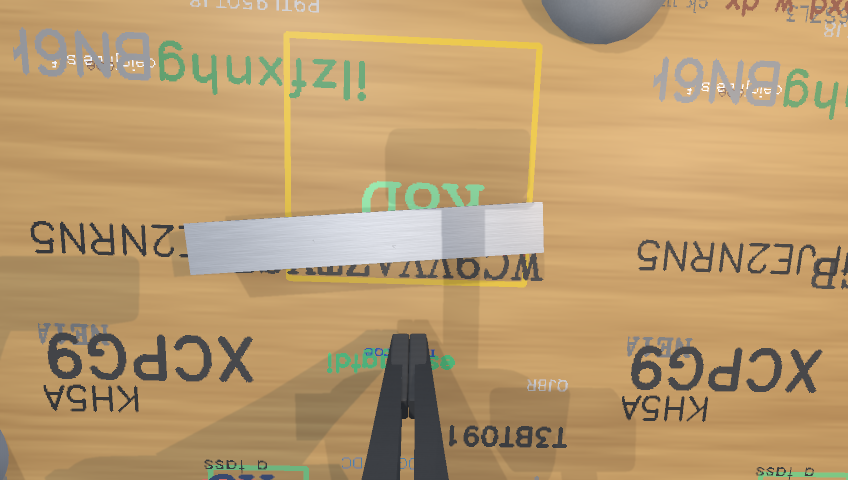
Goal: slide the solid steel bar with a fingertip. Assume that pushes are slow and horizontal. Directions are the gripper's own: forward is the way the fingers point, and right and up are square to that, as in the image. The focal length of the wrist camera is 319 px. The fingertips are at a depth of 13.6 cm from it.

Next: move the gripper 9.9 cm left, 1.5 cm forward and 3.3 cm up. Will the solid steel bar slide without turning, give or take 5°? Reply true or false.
true

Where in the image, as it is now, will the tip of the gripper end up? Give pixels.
(167, 260)
